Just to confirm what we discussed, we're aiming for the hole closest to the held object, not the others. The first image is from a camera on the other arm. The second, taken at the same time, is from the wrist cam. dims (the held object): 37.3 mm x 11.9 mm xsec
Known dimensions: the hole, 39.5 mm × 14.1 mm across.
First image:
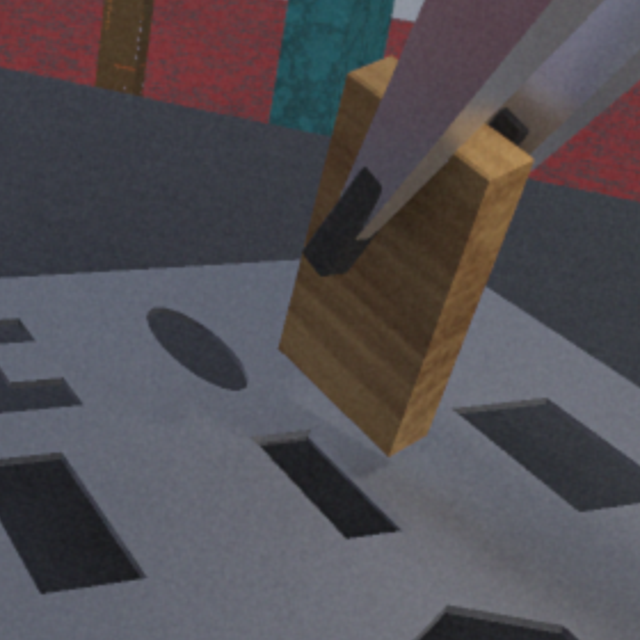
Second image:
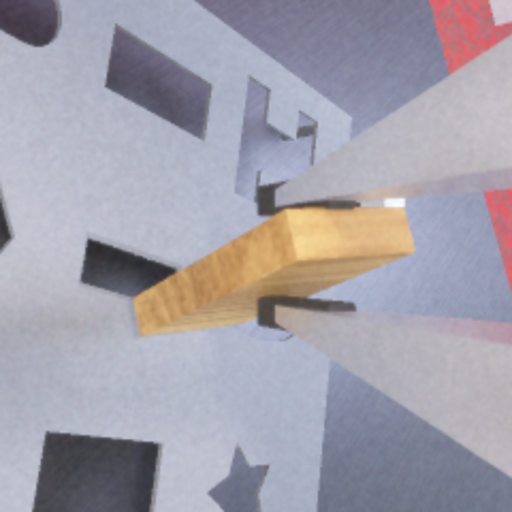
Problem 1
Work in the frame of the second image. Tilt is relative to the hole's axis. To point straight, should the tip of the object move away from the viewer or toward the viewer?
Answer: toward
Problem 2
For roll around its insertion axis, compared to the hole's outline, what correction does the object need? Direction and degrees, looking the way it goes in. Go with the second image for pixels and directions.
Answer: Clockwise 15°
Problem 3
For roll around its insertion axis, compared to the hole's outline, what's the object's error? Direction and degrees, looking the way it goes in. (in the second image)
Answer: Counterclockwise 15°
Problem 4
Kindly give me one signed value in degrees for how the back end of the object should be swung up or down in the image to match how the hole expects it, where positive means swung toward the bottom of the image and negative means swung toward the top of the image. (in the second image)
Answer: +13°
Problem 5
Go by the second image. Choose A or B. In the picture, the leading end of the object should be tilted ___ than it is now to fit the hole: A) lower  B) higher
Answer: B
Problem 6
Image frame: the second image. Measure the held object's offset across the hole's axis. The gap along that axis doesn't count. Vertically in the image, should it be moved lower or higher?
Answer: Higher
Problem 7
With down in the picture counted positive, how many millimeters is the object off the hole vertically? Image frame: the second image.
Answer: 12.6 mm
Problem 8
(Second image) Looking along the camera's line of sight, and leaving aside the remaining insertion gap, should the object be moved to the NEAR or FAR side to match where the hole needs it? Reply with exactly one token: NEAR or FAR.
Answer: NEAR
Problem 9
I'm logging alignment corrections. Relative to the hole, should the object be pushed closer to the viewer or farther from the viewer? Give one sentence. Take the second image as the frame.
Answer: It should be pushed closer to the viewer.
